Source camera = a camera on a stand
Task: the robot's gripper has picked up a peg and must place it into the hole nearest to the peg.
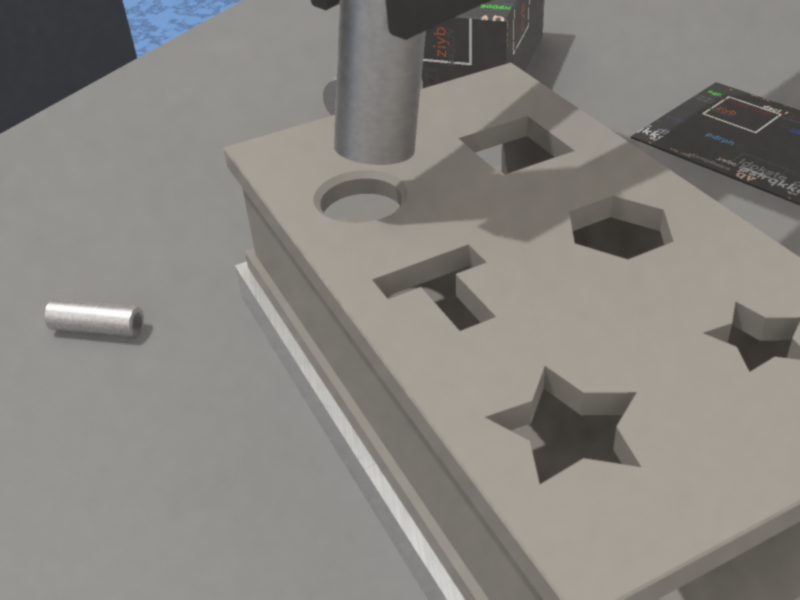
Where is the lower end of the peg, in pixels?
(374, 148)
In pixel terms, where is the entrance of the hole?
(360, 195)
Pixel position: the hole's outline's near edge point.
(362, 218)
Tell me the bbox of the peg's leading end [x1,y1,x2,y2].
[333, 133, 414, 164]
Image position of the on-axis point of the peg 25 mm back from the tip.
(381, 34)
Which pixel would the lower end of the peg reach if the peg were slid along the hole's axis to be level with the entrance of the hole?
(378, 199)
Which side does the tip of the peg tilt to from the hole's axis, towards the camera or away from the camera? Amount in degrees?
towards, 8 deg
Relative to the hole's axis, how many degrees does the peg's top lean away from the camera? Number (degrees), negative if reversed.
+8
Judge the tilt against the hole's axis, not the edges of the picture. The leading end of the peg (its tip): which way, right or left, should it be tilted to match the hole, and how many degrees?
Right, 8°
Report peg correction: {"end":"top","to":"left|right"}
{"end":"top","to":"left"}
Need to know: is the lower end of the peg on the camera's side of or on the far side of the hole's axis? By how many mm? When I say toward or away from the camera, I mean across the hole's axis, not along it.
camera's side, 2.3 mm
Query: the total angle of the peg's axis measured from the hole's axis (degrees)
11 deg
